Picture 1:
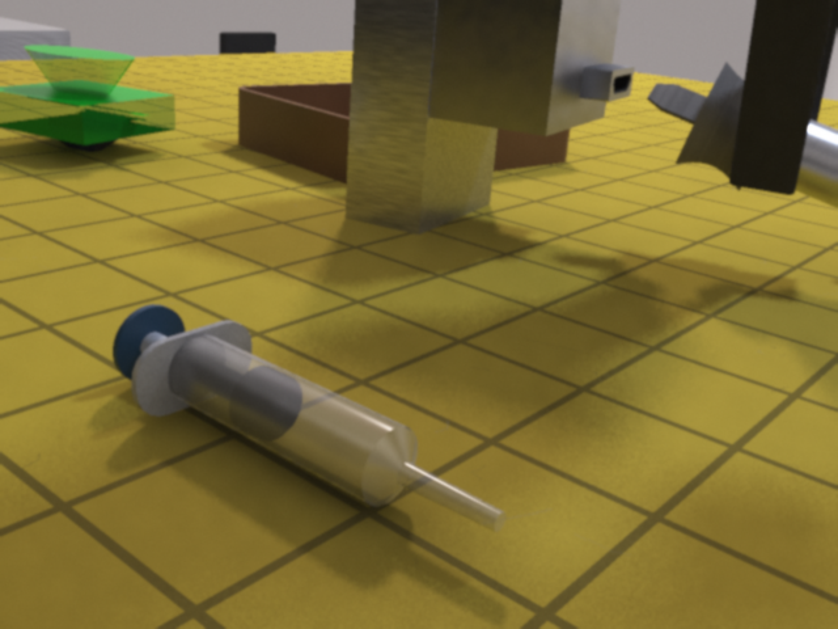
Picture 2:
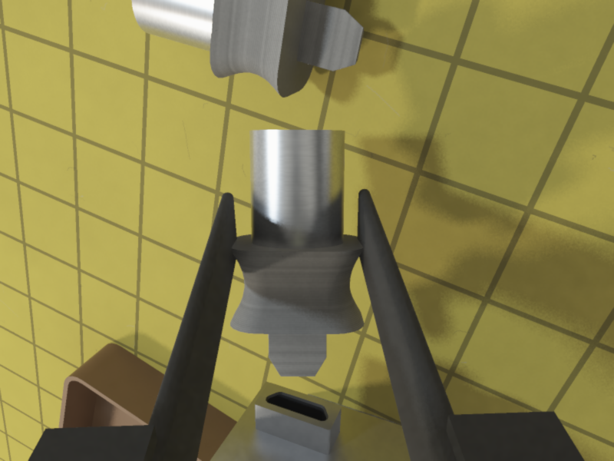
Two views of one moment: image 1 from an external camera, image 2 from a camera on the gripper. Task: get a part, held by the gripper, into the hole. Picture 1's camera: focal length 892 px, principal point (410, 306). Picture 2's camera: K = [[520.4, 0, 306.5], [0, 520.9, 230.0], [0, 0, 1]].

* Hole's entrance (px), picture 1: (621, 83)
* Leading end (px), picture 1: (651, 91)
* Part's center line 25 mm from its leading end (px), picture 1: (723, 121)
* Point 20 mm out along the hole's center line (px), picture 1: (682, 91)
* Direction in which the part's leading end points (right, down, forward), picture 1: [-0.87, -0.44, 0.22]
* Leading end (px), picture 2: (297, 375)
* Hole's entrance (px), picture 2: (298, 405)
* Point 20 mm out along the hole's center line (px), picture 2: (298, 351)
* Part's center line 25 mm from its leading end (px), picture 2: (297, 290)
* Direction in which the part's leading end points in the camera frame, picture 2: [0.00, 0.99, 0.16]
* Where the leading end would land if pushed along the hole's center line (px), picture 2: (297, 400)
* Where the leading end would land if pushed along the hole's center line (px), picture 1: (622, 88)
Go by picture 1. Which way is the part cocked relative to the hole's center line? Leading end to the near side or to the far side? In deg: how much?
10° to the near side
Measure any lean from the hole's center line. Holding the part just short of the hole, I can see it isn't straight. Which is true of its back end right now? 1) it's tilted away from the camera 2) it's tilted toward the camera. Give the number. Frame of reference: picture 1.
1
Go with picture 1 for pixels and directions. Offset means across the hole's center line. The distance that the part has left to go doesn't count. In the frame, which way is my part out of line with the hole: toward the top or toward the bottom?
bottom
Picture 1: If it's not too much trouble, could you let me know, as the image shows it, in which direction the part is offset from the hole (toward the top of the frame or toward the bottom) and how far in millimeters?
Toward the bottom of the frame, 1.4 mm
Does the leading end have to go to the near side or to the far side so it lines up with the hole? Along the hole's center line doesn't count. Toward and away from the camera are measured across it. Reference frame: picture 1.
Near side
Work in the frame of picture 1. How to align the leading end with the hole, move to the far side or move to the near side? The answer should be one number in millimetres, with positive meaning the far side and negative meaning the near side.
-1.0
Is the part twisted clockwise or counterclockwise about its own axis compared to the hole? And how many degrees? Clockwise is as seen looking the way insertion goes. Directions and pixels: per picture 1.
22° counterclockwise
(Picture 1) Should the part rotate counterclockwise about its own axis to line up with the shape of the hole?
No
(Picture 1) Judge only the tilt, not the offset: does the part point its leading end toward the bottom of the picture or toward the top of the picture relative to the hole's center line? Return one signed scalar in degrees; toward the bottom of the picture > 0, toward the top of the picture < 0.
-15
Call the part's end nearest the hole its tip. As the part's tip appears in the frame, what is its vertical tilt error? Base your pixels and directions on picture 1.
Tip tilted up
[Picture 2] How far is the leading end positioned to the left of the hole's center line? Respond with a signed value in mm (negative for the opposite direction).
0.2
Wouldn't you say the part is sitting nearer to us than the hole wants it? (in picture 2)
No
